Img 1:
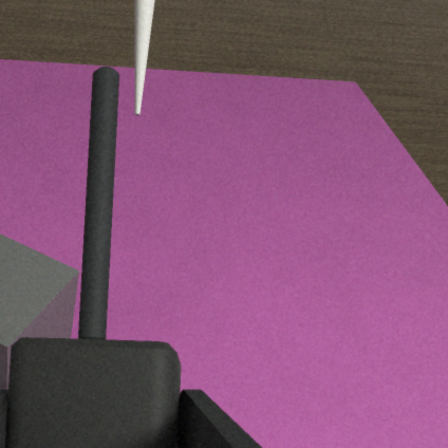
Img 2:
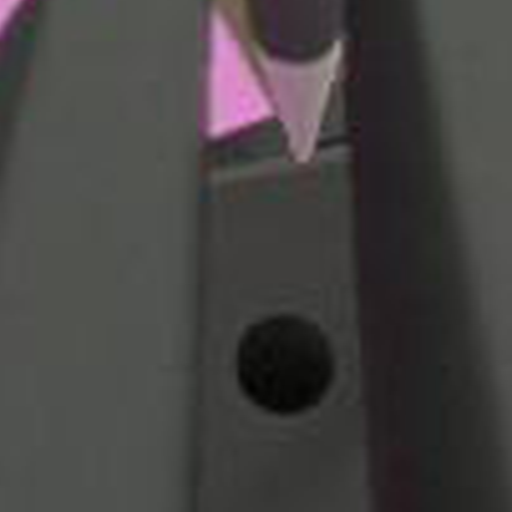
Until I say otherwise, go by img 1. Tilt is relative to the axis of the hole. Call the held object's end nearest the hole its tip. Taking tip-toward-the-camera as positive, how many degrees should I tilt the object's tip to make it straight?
-2.1 degrees
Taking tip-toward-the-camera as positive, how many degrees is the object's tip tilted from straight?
2.1 degrees
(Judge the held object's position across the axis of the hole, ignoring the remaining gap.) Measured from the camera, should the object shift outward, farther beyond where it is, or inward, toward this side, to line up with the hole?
Outward
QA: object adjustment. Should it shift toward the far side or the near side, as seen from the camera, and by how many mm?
Far side, 3 mm
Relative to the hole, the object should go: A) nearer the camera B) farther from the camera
B
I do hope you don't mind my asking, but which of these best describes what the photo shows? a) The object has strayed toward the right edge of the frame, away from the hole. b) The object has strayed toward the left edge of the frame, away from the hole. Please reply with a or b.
a
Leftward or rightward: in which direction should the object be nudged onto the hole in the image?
Leftward
